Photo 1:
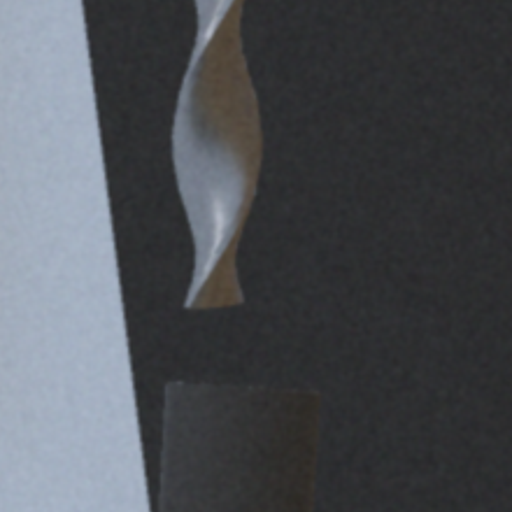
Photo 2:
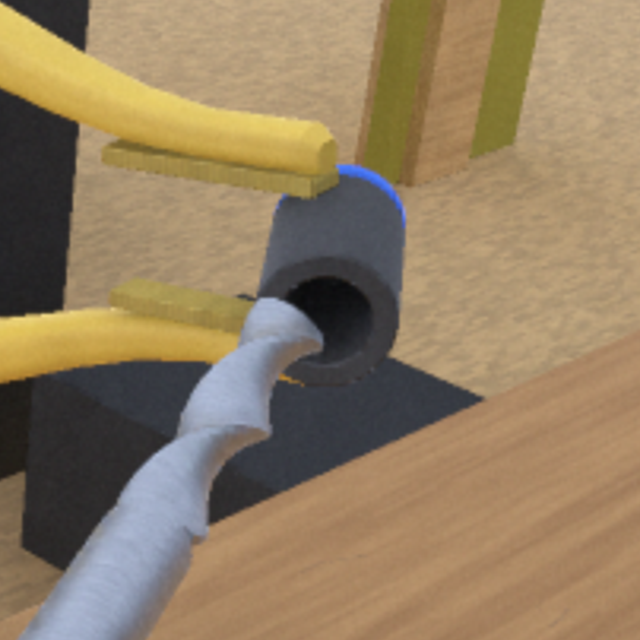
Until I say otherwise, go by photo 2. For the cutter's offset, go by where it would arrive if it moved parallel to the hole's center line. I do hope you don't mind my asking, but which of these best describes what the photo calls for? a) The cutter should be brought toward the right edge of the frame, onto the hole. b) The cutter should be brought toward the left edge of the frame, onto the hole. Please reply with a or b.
a
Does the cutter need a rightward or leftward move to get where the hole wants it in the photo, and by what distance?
Rightward, 3.9 mm
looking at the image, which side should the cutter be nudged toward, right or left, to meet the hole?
right
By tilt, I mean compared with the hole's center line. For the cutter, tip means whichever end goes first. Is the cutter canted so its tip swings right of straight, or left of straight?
Right
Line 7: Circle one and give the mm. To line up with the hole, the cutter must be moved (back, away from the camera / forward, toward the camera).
Back, away from the camera, 3.0 mm
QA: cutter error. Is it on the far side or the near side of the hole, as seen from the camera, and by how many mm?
Near side, 3.0 mm
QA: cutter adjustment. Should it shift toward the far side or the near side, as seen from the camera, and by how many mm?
Far side, 3.0 mm
